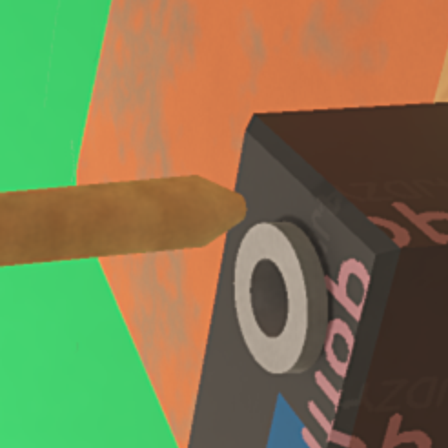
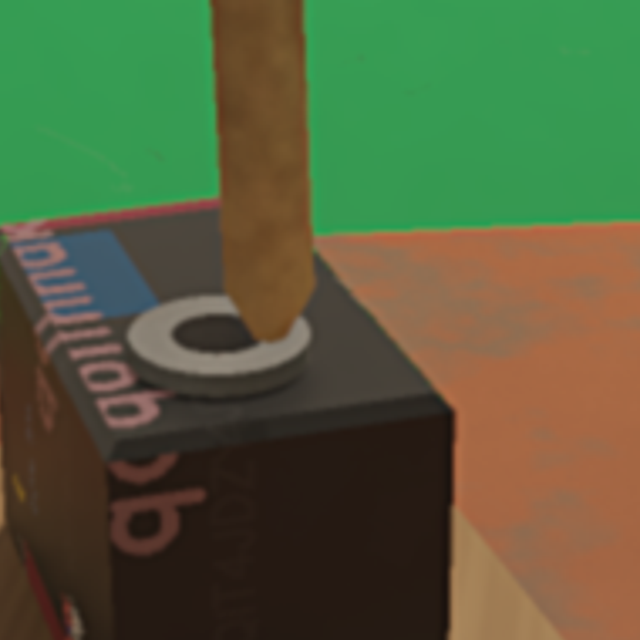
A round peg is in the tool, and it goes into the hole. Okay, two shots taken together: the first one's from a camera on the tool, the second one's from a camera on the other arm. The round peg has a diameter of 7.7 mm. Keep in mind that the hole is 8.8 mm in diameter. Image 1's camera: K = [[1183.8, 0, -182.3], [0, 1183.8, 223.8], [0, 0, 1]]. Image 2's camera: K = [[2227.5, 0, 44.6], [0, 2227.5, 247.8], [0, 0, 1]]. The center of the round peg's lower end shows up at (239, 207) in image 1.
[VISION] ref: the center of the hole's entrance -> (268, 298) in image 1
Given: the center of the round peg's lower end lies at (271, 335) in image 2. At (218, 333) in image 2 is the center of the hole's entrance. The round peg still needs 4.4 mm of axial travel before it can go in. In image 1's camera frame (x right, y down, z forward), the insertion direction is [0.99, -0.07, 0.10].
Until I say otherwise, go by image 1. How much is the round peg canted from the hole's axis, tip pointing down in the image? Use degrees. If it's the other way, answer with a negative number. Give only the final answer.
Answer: -1

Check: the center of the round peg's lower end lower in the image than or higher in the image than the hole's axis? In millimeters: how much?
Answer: 10.0 mm higher

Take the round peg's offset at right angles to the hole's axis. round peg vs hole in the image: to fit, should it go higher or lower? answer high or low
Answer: low

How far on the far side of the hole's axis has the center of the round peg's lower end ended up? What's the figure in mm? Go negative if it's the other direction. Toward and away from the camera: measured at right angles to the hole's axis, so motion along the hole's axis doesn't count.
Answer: -4.4

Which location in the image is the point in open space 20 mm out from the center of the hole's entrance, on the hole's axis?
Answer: (91, 311)

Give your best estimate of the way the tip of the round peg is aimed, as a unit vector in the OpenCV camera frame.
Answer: [0.99, -0.09, 0.12]

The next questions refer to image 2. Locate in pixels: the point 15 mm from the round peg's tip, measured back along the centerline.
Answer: (264, 173)

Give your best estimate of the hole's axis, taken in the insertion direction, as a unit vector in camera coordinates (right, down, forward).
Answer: [0.05, 0.92, 0.39]

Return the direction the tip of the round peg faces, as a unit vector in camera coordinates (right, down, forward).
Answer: [0.08, 0.92, 0.39]

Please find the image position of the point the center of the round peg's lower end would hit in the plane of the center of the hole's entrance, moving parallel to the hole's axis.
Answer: (271, 381)

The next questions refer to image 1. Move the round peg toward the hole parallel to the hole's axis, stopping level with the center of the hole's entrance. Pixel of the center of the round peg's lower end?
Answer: (279, 204)

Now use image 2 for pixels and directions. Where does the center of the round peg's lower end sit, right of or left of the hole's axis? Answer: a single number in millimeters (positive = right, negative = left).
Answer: 4.6

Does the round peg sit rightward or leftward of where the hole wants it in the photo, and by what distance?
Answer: Rightward, 4.6 mm
